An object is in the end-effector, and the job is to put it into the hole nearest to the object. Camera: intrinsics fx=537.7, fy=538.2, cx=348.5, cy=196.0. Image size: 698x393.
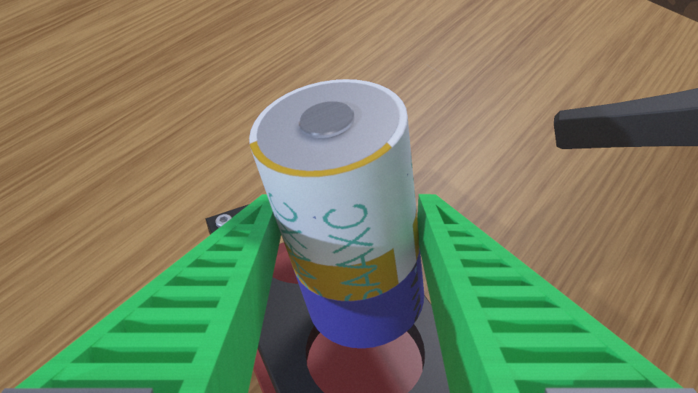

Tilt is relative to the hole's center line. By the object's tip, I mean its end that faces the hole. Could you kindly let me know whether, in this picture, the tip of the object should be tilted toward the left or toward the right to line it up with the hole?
The tip should be tilted toward the left.
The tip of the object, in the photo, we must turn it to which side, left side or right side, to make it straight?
left
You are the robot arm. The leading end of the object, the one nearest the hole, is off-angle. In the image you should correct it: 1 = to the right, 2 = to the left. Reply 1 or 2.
2
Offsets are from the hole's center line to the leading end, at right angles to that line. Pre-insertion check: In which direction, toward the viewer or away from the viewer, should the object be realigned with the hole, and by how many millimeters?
Toward the viewer, 9 mm
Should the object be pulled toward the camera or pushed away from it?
pulled
